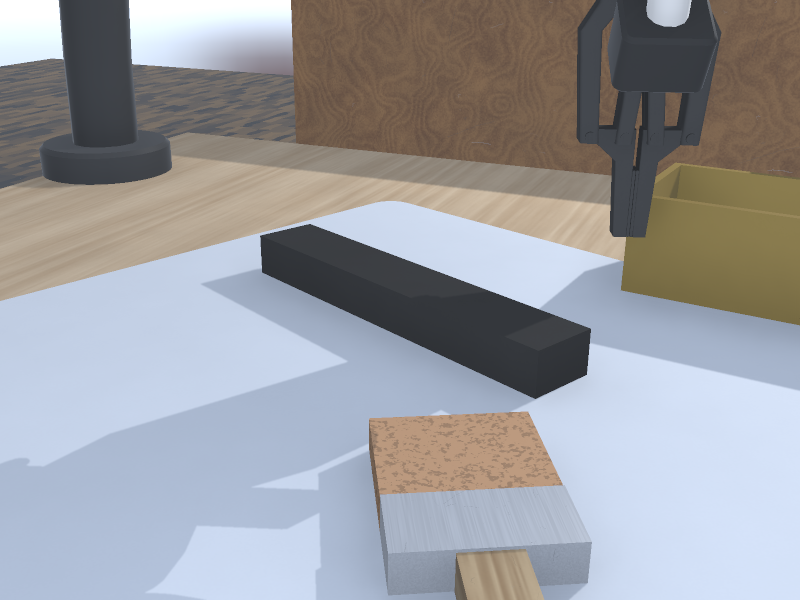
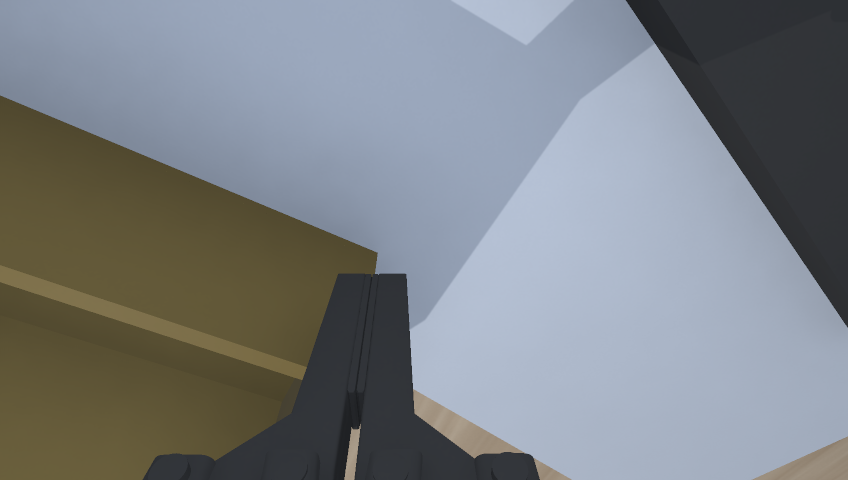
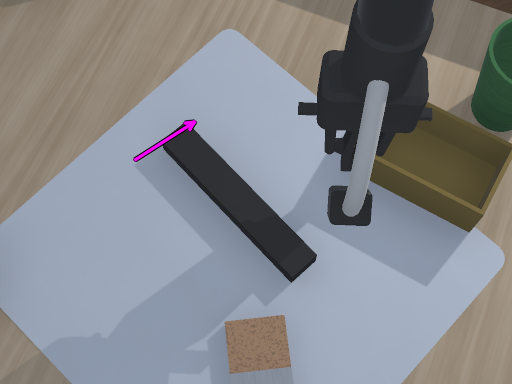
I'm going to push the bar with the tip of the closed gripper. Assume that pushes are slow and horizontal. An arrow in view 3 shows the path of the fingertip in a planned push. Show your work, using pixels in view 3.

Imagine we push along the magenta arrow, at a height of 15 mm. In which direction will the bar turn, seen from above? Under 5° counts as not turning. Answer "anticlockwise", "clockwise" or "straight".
Center of mass: (237, 200)
Path: (135, 159) to (194, 122)
Looking along the push, its line passes 87 mm left of the center of mass.
Pushing on the left turns it clockwise.
Answer: clockwise
